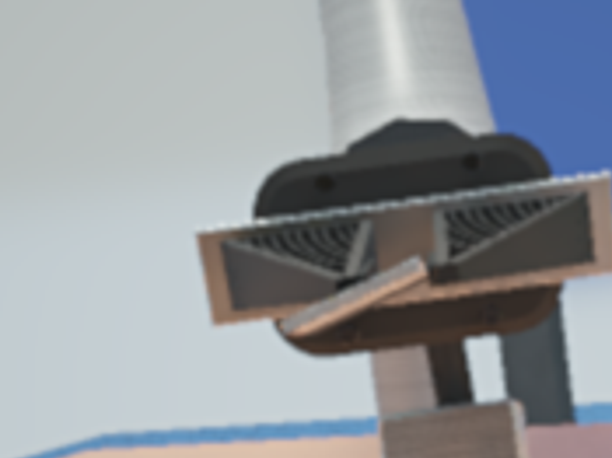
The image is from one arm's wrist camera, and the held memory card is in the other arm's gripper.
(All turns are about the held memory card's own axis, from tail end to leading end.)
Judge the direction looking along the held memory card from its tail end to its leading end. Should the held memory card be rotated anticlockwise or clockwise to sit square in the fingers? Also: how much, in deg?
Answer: anticlockwise, 18°

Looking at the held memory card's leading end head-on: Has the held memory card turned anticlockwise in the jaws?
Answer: yes

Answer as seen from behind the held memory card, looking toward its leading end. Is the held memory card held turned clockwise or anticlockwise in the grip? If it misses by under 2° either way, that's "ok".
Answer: clockwise
